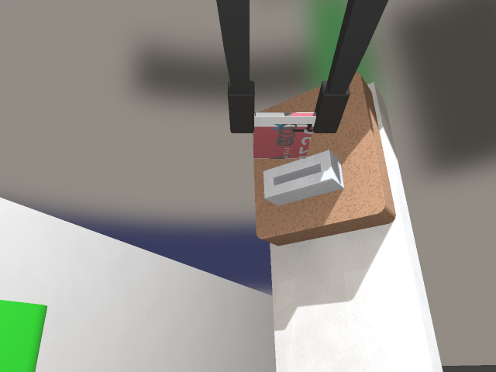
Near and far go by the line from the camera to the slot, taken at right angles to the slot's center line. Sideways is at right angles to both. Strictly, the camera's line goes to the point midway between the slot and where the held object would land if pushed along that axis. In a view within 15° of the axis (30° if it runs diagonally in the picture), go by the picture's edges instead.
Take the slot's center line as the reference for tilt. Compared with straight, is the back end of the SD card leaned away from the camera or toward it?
Toward the camera

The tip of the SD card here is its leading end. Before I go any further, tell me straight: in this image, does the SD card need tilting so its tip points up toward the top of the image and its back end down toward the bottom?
Yes

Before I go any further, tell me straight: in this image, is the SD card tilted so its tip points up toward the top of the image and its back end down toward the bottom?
No

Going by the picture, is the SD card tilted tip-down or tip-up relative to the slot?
tip-down

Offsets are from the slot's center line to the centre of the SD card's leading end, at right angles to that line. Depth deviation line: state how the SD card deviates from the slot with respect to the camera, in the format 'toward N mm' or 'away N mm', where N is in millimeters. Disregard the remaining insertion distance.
away 2.0 mm

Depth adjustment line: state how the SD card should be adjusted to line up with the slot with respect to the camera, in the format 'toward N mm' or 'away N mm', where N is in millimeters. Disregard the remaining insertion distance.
toward 2.0 mm

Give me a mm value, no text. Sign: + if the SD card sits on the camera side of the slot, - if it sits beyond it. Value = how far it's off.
-2.0

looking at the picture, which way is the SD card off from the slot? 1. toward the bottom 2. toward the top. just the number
2

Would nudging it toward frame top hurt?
Yes

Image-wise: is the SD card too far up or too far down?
Too far up
